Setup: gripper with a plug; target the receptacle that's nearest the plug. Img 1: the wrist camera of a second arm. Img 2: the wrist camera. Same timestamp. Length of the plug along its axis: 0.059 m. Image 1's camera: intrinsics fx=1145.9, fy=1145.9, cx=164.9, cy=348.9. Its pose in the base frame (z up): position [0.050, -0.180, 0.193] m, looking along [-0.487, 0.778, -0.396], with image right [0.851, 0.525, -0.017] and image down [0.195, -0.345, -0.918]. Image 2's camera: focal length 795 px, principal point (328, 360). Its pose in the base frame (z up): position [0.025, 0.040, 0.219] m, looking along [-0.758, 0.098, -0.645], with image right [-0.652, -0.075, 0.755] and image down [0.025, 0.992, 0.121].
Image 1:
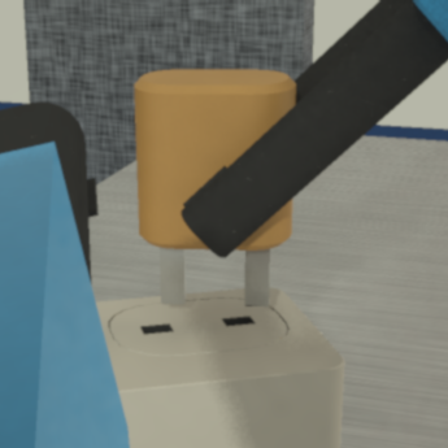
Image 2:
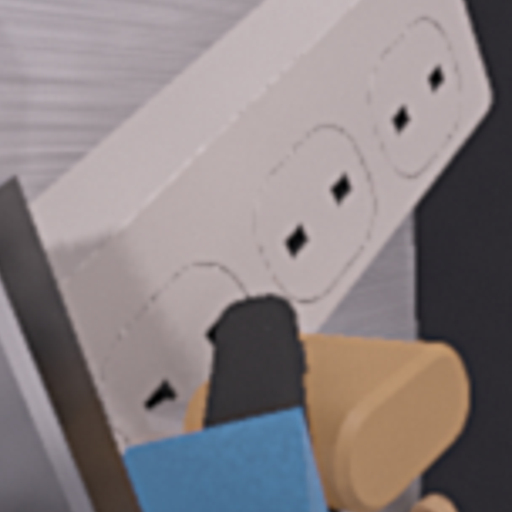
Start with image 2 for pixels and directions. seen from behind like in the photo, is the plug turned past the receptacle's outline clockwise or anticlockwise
clockwise
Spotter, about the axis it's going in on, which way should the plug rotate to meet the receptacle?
Counterclockwise
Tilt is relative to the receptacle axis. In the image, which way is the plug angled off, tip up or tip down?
Tip down
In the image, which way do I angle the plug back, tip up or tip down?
Tip up
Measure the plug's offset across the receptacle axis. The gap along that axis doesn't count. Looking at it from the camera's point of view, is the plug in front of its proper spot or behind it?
front
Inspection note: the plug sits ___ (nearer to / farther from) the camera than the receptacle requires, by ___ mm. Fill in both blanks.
Nearer to, 1 mm
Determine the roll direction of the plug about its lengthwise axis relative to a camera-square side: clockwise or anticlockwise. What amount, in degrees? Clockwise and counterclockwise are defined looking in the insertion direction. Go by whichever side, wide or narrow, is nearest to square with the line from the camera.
Anticlockwise, 35.6 degrees
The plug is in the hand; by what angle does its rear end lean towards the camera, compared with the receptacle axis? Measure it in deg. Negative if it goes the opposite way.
1.3
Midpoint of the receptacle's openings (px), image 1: (197, 325)
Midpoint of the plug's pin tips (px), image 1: (215, 303)
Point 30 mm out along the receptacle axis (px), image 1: (197, 214)
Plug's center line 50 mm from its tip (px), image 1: (214, 115)
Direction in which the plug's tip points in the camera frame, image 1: [0.02, 0.90, 0.43]
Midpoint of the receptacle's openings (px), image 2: (191, 364)
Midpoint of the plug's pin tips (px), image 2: (195, 390)
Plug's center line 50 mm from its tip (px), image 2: (372, 420)
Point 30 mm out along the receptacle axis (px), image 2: (286, 382)
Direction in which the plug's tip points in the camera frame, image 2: [-0.75, -0.08, 0.66]
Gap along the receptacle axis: 5 mm
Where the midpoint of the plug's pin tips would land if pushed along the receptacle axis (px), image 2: (181, 387)
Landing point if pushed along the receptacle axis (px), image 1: (215, 320)
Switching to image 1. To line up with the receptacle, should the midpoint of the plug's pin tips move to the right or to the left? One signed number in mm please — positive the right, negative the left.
-5
